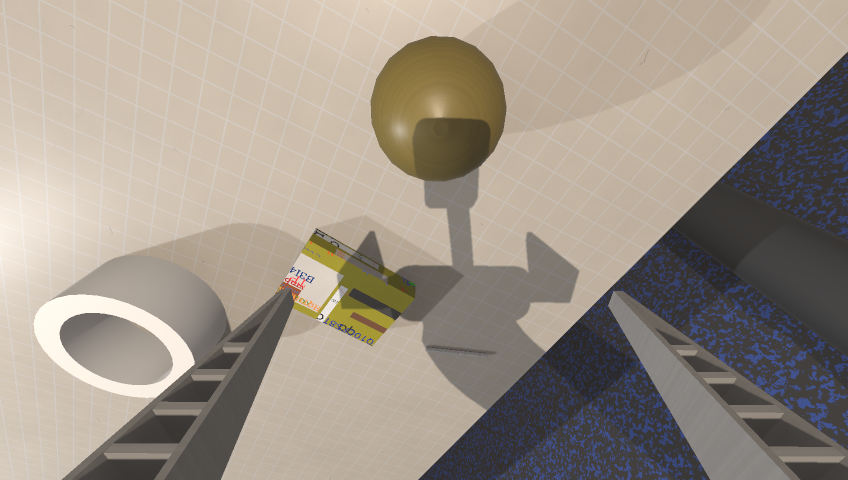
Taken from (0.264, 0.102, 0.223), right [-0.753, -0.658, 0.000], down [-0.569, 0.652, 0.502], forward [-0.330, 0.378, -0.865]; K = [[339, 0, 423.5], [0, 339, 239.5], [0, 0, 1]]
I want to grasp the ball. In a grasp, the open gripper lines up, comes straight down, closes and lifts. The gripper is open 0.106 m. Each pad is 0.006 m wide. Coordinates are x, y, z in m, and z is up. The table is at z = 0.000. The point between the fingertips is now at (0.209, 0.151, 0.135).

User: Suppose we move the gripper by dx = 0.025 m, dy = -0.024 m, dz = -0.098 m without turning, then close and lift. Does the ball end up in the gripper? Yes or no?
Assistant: Yes

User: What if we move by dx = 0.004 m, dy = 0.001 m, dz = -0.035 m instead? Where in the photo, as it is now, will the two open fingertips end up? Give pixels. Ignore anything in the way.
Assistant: (312, 238) and (564, 240)

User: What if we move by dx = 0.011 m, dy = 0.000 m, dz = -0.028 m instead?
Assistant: (291, 235) and (560, 237)

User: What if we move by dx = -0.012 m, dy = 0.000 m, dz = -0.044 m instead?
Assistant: (347, 247) and (579, 249)

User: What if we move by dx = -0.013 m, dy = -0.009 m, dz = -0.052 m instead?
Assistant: (362, 227) and (589, 229)

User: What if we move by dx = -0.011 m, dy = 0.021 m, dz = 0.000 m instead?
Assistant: (289, 345) and (577, 347)

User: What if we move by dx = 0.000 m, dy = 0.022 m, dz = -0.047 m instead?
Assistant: (302, 259) and (523, 261)

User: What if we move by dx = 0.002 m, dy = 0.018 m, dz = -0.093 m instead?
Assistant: (327, 210) and (506, 212)

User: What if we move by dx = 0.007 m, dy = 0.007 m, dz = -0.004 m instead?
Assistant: (267, 291) and (575, 293)
